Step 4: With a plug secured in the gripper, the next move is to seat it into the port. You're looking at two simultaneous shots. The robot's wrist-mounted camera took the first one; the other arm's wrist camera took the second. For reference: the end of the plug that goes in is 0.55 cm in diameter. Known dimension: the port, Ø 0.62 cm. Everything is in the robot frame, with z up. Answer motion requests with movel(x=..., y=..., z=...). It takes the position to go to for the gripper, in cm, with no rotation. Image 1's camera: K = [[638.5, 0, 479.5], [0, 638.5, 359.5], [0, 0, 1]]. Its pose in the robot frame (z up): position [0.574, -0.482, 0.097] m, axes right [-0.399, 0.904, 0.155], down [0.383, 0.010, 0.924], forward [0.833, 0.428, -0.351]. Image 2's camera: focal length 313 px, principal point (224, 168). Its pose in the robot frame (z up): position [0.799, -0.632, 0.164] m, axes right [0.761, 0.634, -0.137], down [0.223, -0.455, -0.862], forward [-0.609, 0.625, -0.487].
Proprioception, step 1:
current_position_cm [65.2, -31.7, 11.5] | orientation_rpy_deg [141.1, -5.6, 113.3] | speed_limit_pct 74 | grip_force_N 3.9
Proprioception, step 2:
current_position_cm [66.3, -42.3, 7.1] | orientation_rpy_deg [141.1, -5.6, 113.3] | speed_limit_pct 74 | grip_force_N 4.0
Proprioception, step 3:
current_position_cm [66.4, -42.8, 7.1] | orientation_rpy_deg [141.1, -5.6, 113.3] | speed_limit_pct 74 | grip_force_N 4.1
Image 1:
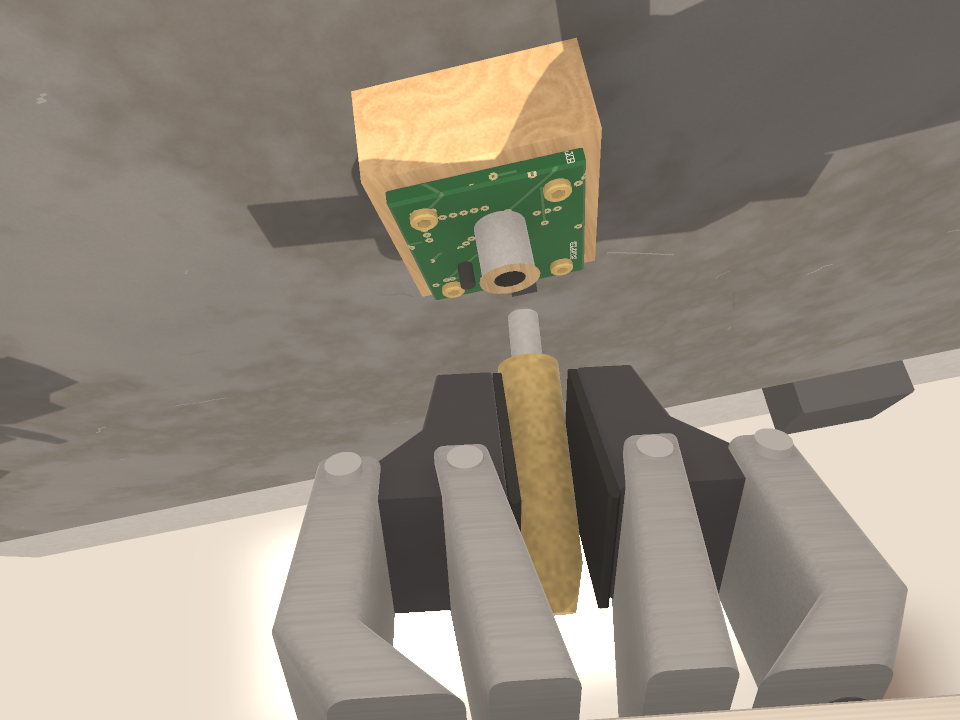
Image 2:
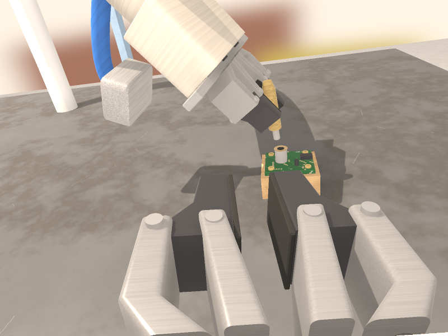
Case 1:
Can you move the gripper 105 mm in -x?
movel(x=55.9, y=-42.8, z=7.1)
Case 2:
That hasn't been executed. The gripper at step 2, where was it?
[66.3, -42.3, 7.1]
